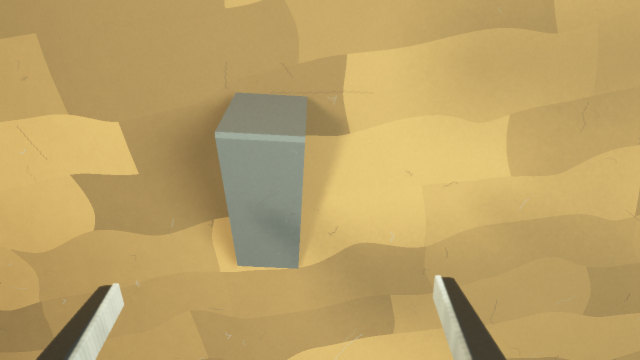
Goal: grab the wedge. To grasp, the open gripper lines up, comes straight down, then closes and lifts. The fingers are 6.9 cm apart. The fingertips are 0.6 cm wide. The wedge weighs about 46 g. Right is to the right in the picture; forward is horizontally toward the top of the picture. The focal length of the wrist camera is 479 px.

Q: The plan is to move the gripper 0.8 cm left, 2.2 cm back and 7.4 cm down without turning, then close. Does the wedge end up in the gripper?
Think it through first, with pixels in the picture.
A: Open fingertips: [181, 211] and [362, 206]
Their height above the table: 2.1 cm
Way in: clear.
The fingers overlap it by 0.5 cm from their tips.
Width at the pads: 2.7 cm
Once gripped, the pads press on it head-on.
Weight: about 46 g
Center of mass: [267, 176], 1.0 cm horizontally from the middle of where it's gripped
The pads can hold that.
Answer: Yes

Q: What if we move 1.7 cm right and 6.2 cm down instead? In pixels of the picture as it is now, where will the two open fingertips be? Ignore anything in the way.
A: [240, 172] and [444, 167]

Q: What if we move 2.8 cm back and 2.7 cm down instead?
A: [171, 310] and [403, 304]

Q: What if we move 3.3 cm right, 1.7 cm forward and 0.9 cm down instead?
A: [272, 207] and [581, 200]

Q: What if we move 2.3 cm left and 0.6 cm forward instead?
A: [11, 271] and [331, 263]
